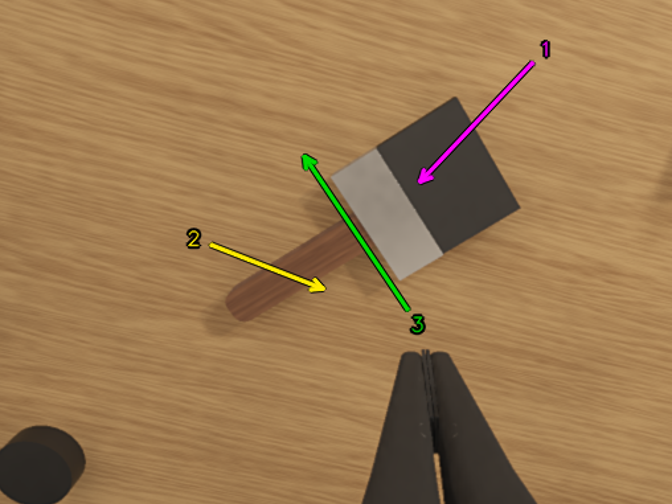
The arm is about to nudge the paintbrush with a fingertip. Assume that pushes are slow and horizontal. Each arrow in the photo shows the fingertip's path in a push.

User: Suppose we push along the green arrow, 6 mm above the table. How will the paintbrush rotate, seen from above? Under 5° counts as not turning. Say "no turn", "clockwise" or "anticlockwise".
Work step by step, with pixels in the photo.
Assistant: The push goes from (407, 309) to (304, 156).
In the photo, it goes mostly up.
The center of mass is at (384, 215).
The push's line passes left of the center of mass.
Pushing up, left of the center of mass, turns it clockwise.
Answer: clockwise
